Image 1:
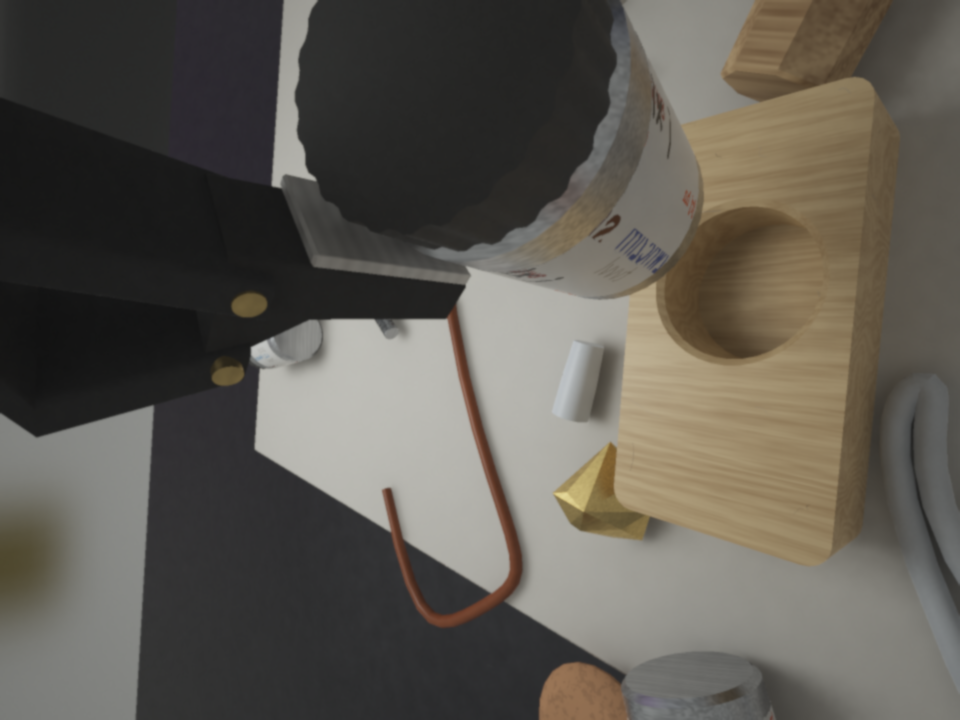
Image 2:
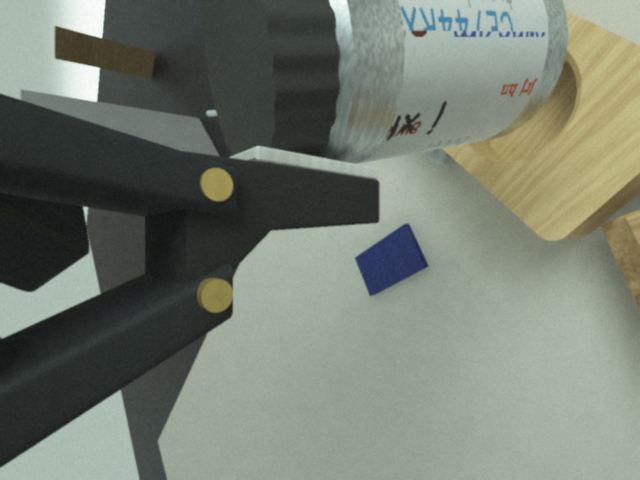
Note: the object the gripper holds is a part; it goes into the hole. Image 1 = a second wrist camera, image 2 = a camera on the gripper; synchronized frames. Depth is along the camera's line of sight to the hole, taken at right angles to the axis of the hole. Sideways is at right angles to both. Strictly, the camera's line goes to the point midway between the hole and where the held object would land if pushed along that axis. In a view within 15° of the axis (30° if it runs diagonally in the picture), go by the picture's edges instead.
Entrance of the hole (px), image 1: [732, 282]
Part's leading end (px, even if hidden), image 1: [608, 210]
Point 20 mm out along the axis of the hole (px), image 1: [702, 272]
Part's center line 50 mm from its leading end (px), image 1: [516, 138]
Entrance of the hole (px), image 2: [509, 104]
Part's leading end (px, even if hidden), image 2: [491, 60]
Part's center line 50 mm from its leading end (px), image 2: [347, 66]
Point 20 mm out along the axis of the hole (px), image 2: [486, 95]
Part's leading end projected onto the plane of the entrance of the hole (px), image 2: [552, 94]
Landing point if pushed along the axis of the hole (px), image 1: [700, 247]

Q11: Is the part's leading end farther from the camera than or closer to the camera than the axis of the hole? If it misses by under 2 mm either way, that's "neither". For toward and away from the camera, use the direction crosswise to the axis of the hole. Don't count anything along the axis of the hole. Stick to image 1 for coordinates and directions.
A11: Farther

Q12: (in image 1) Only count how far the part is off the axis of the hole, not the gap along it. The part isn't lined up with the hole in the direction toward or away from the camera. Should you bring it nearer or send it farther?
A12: Nearer

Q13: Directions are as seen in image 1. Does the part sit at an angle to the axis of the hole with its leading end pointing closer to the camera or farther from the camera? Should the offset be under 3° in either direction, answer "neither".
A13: Farther

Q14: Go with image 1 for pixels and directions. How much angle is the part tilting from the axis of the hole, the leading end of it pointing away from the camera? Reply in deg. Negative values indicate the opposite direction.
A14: +16

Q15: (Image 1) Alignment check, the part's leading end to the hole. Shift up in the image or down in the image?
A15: Down

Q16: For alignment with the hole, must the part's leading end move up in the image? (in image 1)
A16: No
